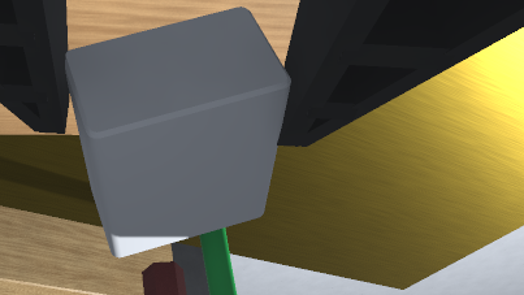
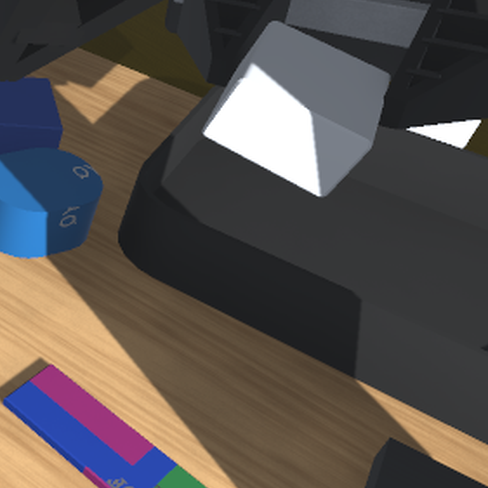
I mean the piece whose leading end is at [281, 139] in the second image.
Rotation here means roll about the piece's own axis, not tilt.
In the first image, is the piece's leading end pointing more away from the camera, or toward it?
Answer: away
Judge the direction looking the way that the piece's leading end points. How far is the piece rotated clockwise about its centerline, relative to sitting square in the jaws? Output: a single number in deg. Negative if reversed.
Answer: -19
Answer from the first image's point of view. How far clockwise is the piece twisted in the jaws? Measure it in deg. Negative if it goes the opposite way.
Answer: -19
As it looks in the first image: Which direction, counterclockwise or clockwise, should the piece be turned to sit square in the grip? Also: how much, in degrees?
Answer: clockwise, 19 degrees
